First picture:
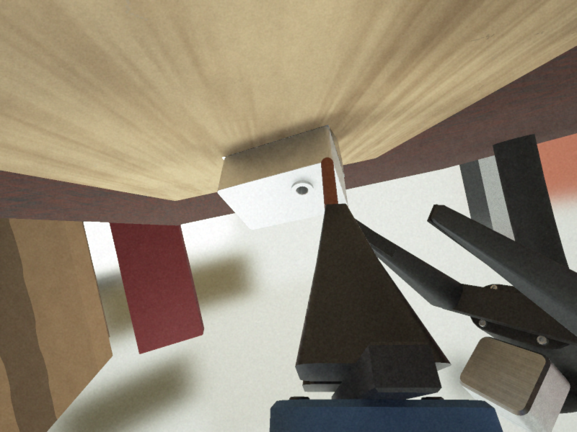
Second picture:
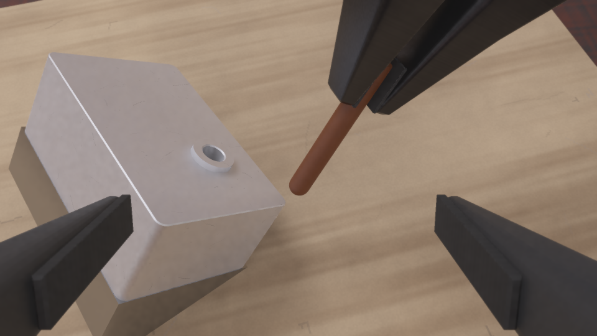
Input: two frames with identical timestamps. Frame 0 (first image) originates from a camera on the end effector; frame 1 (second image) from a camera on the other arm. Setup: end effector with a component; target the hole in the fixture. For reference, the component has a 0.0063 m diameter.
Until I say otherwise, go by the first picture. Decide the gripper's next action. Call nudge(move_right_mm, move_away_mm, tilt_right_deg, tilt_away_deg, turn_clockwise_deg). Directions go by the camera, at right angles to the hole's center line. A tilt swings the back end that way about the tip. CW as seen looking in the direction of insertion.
nudge(-14.1, 22.5, 0, -1, 0)
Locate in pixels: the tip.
(326, 159)
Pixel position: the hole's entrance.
(302, 190)
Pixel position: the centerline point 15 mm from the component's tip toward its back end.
(328, 181)
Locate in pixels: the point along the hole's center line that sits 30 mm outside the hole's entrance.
(303, 235)
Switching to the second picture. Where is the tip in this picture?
(294, 192)
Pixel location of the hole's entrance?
(213, 152)
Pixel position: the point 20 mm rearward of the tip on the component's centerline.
(328, 141)
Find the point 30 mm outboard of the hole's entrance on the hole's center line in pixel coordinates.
(261, 66)
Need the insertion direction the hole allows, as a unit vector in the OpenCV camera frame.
[-0.49, 0.74, 0.47]
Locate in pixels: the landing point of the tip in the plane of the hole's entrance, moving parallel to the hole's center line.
(294, 192)
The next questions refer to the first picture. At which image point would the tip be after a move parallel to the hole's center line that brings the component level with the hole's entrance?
(326, 159)
